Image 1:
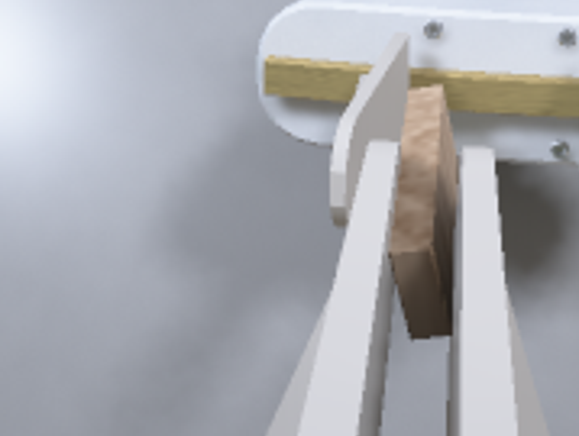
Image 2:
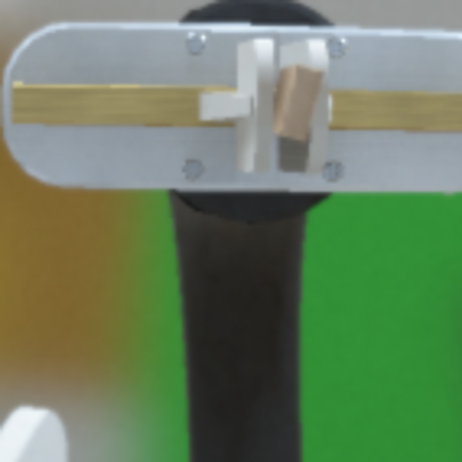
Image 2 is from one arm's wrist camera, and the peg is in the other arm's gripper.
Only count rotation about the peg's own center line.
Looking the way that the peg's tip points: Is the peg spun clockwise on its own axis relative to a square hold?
No
